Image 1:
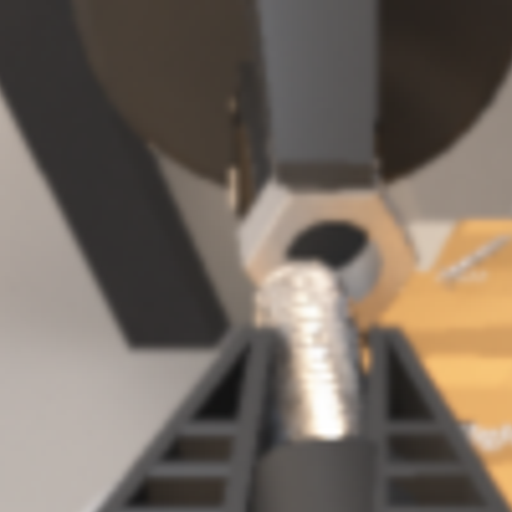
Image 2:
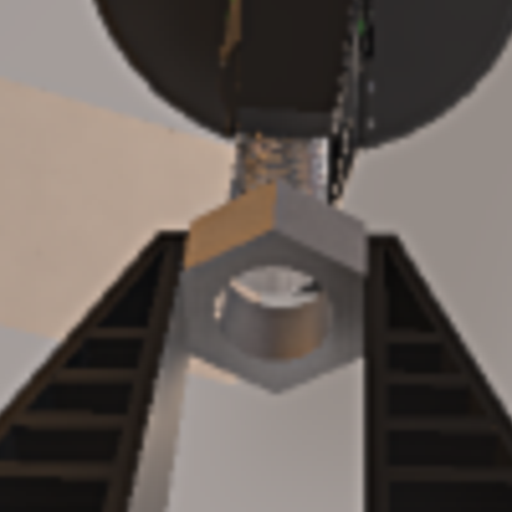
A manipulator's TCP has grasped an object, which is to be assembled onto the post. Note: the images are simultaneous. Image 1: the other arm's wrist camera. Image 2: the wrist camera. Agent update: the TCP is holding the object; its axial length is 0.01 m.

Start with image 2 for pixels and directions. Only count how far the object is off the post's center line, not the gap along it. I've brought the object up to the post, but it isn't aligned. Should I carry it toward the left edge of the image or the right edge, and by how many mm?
The left edge, 0.9 mm
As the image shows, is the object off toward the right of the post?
Yes
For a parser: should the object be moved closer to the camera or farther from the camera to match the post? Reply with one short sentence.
It should be moved farther from the camera.
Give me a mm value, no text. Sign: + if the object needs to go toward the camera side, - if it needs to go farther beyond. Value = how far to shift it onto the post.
-4.1
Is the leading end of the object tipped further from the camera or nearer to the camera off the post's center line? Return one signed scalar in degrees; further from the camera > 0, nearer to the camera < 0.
-2
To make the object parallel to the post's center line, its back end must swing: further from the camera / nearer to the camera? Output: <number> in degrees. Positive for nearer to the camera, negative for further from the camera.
2
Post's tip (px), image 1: (304, 304)
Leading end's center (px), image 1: (333, 265)
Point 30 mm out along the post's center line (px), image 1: (291, 199)
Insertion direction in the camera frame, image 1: [0.11, 0.54, -0.84]
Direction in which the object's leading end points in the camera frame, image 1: [0.15, 0.54, -0.83]
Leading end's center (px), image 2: (279, 261)
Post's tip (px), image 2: (271, 256)
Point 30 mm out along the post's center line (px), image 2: (256, 410)
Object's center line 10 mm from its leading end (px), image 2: (274, 314)
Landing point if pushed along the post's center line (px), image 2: (282, 227)
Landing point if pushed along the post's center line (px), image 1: (337, 293)
